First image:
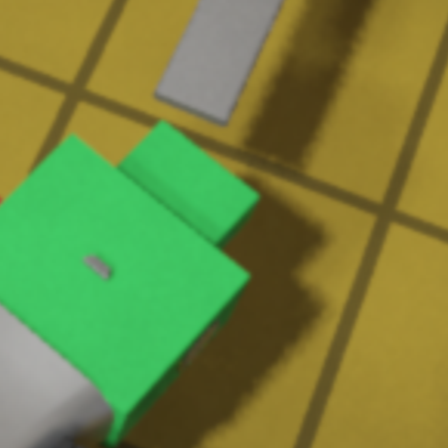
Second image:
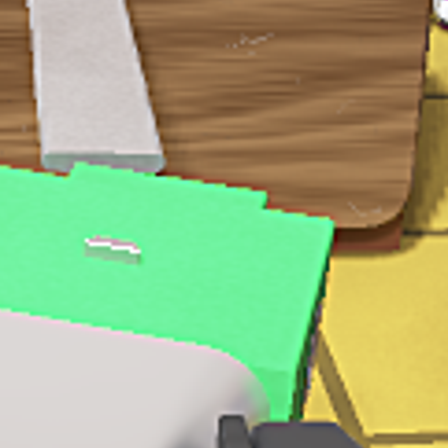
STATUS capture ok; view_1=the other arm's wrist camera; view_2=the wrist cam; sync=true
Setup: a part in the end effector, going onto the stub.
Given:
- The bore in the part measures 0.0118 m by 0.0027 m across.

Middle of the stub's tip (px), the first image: x=189, y=110
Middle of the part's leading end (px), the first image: x=206, y=169
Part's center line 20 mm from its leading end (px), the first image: x=112, y=268
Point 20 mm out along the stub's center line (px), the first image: x=133, y=229
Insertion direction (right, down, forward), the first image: [0.42, -0.79, 0.45]
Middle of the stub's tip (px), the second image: x=103, y=162
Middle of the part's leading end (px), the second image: x=167, y=217
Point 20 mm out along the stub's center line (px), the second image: x=120, y=262
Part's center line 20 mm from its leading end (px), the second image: x=116, y=321
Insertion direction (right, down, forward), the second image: [-0.02, -0.26, 0.97]
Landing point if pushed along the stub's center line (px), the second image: x=160, y=188
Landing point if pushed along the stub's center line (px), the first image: x=222, y=133
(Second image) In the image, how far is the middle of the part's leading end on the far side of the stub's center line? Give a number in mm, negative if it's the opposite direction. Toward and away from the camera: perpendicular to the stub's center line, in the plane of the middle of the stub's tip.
+3.6
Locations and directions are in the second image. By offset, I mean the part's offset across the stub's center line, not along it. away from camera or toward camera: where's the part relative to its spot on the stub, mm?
away from camera, 3.6 mm
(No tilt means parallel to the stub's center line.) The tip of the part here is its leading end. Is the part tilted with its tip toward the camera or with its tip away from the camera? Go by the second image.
It's tilted 4° with its tip away from the camera.
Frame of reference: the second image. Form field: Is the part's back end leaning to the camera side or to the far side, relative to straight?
The back end leans 4° to the camera side.
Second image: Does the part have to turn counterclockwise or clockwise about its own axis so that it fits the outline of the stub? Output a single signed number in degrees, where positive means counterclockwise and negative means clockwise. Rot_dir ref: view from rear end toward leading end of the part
+2
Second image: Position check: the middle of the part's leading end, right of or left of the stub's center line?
Right
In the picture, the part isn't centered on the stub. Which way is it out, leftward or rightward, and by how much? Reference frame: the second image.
Rightward, 4.5 mm
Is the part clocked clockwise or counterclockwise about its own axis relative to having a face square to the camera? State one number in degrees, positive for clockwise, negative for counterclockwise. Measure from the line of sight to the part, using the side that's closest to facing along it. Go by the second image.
-18
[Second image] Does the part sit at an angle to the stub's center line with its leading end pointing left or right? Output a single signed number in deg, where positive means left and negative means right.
-16
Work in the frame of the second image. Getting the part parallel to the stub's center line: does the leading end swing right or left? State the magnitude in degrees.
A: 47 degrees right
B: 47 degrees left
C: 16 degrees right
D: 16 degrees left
D
